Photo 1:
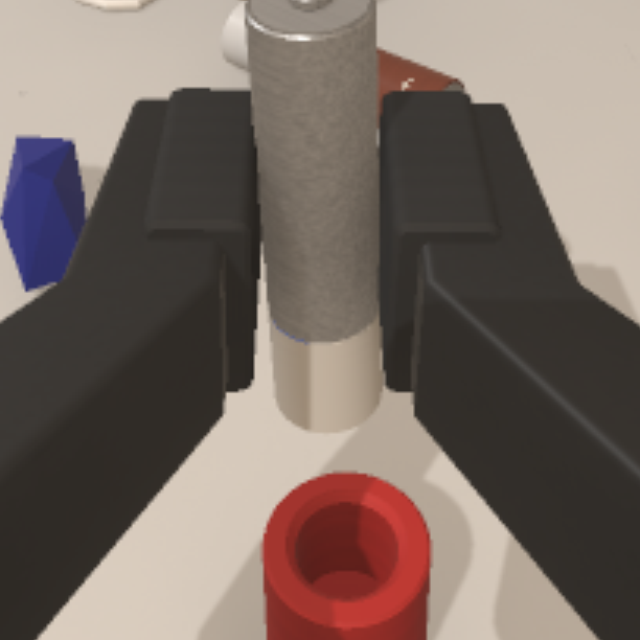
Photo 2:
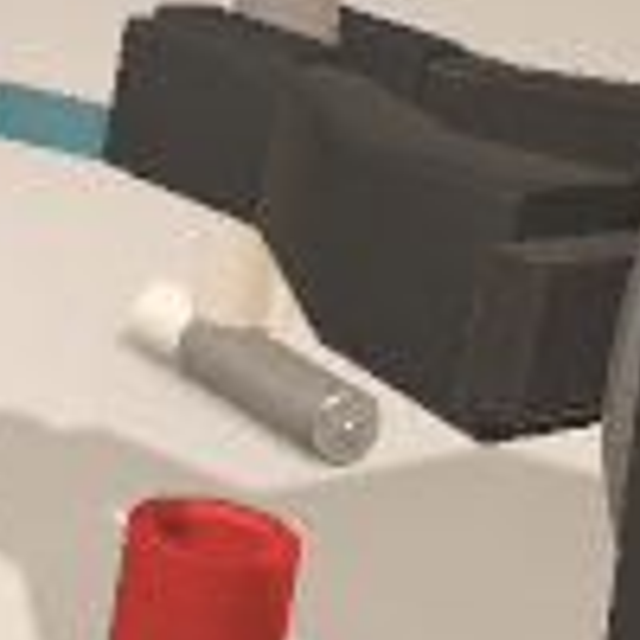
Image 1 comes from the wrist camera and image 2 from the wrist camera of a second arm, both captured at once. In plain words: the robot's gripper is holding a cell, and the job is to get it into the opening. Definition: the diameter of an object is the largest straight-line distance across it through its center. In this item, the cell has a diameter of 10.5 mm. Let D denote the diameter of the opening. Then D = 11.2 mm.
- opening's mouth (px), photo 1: (346, 542)
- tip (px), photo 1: (328, 391)
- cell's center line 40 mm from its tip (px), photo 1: (312, 43)
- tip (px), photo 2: (239, 316)
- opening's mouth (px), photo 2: (215, 527)
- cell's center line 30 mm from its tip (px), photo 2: (283, 31)
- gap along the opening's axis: 23.1 mm
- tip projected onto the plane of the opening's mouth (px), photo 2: (204, 530)
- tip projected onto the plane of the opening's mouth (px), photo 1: (329, 544)
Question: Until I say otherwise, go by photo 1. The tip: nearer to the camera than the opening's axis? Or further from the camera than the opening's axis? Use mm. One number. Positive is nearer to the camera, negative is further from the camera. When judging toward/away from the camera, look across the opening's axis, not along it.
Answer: 0.2
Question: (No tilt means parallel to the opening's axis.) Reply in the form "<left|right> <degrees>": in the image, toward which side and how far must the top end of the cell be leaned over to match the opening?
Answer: right 1.6
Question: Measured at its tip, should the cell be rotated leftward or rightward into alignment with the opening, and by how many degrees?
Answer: Leftward, 1.6°
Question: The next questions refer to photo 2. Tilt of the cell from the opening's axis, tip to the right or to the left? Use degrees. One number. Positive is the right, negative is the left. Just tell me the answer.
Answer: 0.8
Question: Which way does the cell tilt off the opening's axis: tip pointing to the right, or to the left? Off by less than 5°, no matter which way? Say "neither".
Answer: neither
